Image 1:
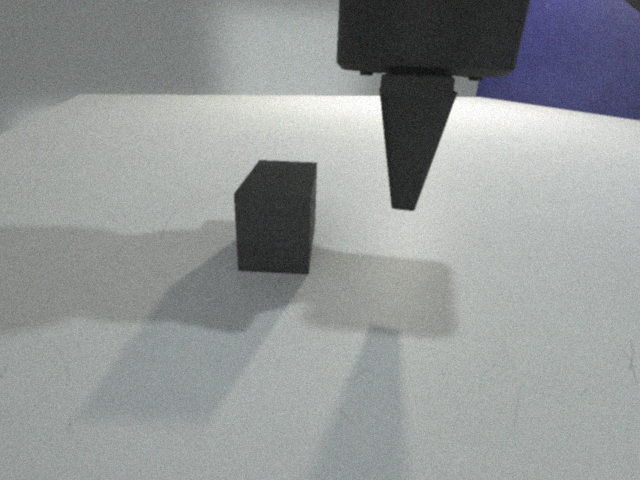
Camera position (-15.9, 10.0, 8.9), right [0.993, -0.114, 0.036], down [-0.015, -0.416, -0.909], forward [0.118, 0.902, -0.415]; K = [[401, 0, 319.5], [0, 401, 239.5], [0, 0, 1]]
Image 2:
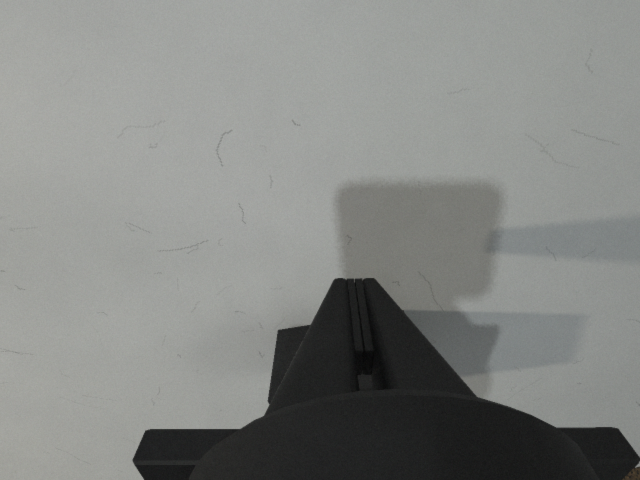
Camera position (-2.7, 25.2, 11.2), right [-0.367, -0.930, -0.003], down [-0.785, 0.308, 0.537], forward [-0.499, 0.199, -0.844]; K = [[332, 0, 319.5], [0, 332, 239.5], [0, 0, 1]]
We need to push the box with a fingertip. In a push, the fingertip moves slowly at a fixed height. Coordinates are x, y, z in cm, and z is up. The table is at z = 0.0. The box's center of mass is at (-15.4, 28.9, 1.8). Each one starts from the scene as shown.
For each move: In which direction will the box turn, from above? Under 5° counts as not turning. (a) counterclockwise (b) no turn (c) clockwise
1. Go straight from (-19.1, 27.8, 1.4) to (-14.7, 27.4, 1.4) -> a
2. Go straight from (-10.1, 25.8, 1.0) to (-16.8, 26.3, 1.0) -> c
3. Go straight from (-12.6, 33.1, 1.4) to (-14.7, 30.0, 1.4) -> b
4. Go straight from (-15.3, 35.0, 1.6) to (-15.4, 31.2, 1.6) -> b
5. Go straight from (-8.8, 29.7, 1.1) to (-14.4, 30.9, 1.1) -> a
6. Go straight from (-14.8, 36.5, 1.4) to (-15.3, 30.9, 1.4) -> b
